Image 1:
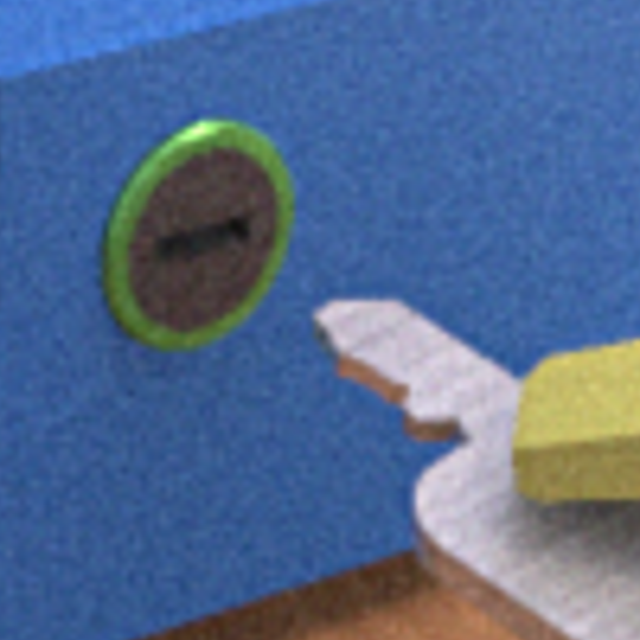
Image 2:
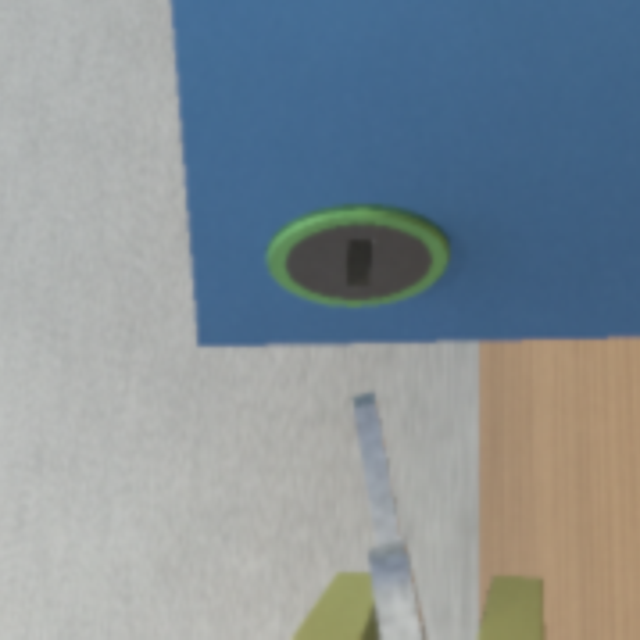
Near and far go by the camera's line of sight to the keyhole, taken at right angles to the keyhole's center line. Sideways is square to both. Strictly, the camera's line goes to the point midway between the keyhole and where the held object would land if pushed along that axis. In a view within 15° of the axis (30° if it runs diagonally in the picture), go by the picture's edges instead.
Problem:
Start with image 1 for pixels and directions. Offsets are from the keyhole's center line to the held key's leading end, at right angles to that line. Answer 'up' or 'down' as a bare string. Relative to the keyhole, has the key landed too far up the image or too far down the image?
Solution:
down
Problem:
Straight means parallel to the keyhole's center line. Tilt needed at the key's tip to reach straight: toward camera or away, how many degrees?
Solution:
Away, 10°
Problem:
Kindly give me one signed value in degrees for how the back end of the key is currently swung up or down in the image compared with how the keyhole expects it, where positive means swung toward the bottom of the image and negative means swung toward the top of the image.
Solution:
+6°
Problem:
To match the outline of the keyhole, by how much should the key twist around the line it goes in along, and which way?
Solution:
Clockwise, 8°.
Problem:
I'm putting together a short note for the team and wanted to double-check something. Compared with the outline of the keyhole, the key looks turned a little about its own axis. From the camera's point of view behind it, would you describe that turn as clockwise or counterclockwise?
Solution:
Counterclockwise
